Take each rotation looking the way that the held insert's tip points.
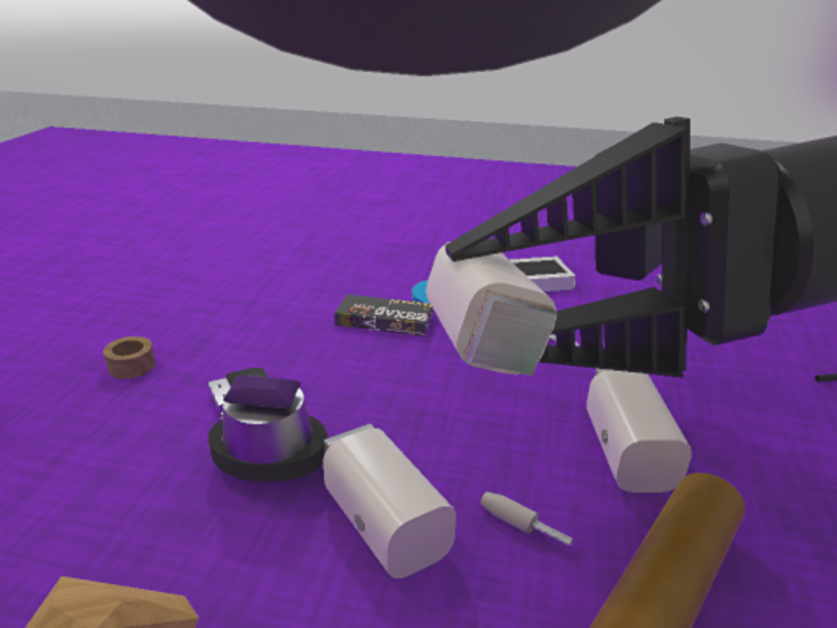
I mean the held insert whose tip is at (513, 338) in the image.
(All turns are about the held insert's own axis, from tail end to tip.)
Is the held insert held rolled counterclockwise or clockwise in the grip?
counterclockwise
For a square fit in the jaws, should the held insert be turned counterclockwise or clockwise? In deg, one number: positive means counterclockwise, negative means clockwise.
-26
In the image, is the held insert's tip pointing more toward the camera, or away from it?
toward
